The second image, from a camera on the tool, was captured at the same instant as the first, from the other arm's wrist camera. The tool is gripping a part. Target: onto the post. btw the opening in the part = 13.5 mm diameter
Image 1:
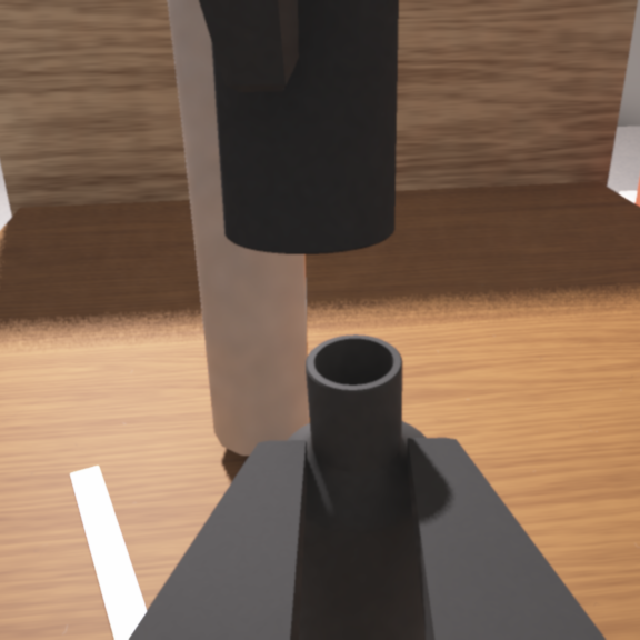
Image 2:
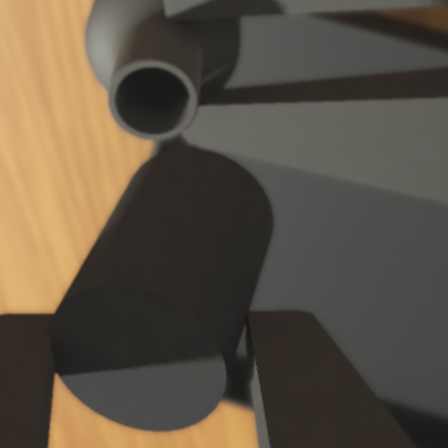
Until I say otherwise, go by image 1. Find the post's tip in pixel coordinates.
(353, 360)

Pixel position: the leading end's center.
(309, 231)

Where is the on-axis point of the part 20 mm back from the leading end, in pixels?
(304, 15)

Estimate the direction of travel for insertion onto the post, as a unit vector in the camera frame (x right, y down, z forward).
[0.05, 0.84, 0.53]

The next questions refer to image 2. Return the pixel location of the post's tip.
(152, 101)

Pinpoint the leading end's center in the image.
(198, 213)

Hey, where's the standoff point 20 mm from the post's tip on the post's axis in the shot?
(138, 183)

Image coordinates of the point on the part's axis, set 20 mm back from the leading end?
(149, 326)

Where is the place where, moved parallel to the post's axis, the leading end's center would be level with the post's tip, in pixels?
(204, 124)

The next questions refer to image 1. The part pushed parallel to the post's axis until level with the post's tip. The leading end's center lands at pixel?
(320, 393)

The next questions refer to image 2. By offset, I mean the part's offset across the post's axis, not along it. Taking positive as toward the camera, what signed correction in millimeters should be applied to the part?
+3 mm

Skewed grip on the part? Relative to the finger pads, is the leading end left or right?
Right

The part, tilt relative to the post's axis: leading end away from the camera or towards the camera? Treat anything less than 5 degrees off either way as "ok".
ok

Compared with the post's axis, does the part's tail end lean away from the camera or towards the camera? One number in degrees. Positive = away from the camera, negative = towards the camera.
1
